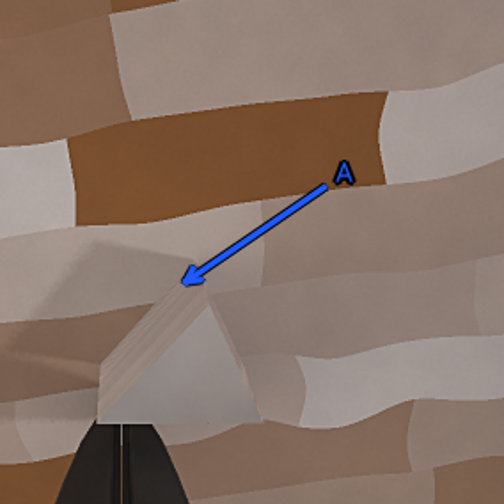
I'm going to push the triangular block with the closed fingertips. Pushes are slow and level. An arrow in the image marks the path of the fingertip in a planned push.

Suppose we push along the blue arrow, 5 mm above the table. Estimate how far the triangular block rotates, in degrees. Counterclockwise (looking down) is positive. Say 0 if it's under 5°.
41
